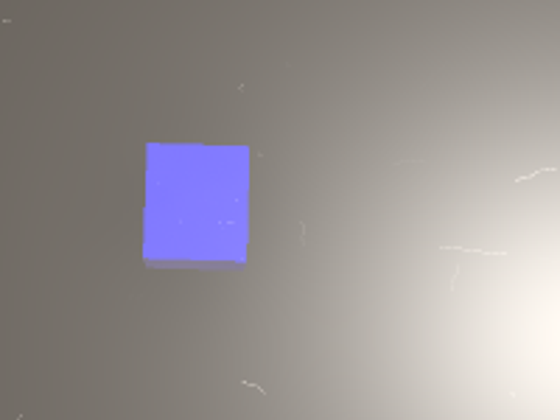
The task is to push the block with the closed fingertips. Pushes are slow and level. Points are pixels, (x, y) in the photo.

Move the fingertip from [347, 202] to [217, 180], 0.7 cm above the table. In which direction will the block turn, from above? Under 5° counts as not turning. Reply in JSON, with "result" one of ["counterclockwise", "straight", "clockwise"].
{"result": "counterclockwise"}
